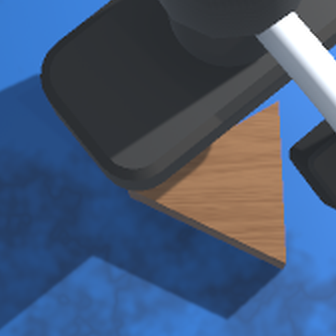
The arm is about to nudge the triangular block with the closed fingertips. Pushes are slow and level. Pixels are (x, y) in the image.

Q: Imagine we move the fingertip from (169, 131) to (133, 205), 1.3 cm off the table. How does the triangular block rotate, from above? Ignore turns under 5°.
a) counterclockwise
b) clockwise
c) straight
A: a
